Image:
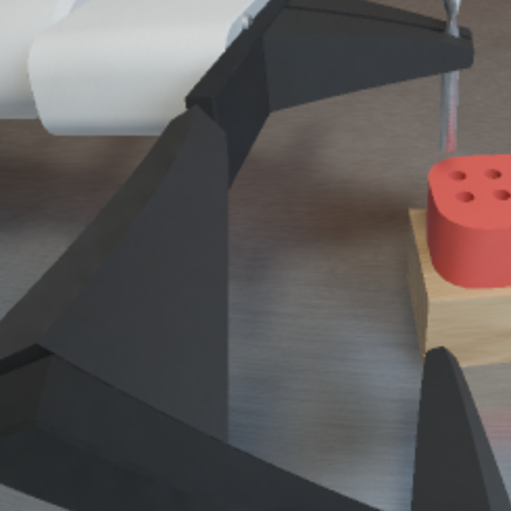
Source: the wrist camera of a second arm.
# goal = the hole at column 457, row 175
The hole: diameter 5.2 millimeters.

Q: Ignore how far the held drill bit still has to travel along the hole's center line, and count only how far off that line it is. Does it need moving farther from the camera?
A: No.

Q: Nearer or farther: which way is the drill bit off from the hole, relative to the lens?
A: Farther

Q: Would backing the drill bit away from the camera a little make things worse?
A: Yes

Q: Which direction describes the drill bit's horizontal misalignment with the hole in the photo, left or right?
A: Left

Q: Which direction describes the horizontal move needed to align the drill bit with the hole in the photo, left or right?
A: Right

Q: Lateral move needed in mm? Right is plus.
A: 3.4 mm
